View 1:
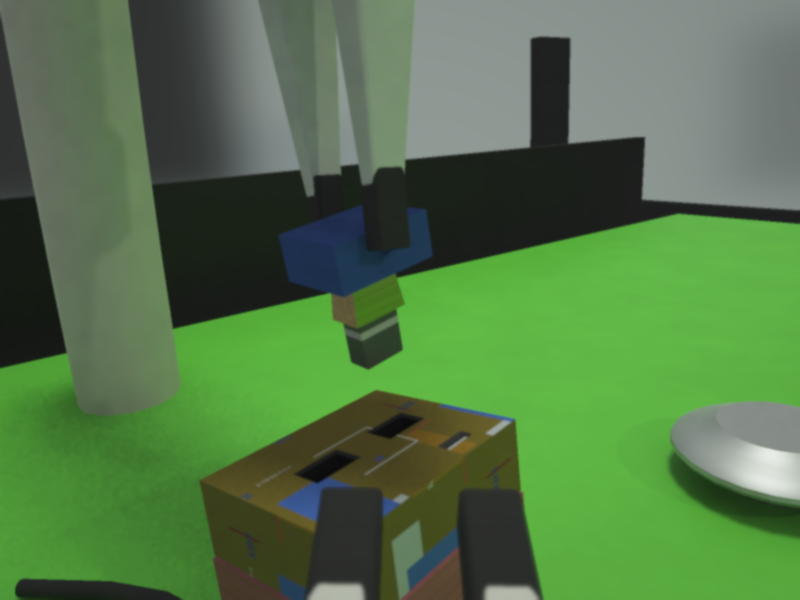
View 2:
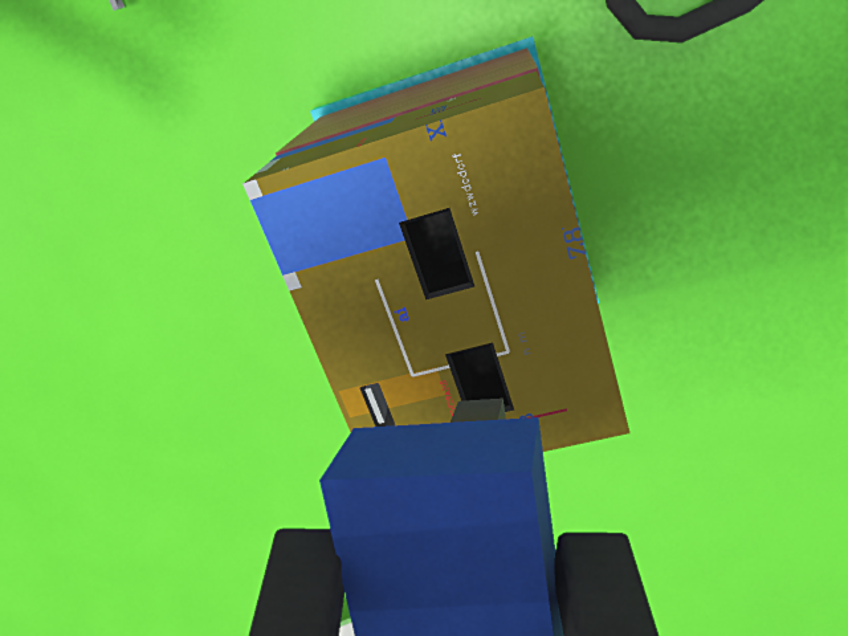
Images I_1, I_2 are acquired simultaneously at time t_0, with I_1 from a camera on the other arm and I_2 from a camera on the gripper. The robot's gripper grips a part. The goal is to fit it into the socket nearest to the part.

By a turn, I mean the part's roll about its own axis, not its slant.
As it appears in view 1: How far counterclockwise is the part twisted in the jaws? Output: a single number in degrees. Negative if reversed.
10

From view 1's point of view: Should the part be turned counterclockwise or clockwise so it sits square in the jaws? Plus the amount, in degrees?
Clockwise, 10 degrees

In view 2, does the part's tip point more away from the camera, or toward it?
Away

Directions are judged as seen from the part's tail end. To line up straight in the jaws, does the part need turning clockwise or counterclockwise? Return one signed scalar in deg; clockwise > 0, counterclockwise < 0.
10
